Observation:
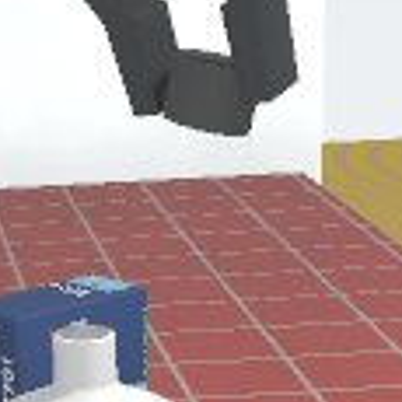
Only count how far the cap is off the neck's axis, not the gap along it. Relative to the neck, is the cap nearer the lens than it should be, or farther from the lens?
Farther
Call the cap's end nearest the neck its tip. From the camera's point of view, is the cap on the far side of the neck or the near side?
The far side
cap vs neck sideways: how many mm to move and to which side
30.9 mm, left
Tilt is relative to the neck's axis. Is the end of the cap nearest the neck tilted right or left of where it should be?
left
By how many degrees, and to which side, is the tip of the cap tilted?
13° to the left
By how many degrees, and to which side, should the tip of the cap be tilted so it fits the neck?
13° to the right
